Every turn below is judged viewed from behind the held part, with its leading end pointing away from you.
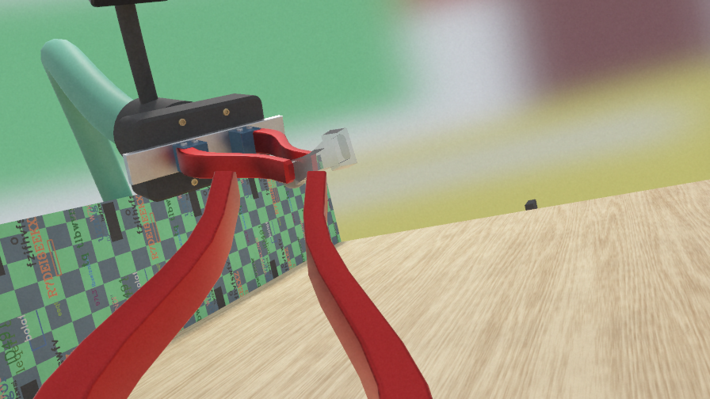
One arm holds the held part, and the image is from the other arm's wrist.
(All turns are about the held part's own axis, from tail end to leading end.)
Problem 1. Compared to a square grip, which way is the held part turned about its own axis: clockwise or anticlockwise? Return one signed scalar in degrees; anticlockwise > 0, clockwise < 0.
+6
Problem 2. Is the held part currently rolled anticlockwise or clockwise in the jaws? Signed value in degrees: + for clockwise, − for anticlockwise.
-6
